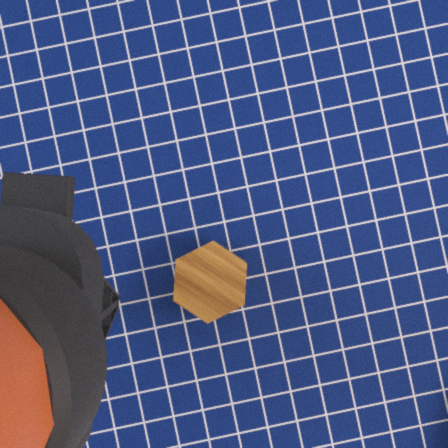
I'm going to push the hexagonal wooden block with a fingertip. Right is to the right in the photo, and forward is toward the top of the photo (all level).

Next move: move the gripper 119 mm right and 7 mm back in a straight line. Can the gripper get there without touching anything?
No.
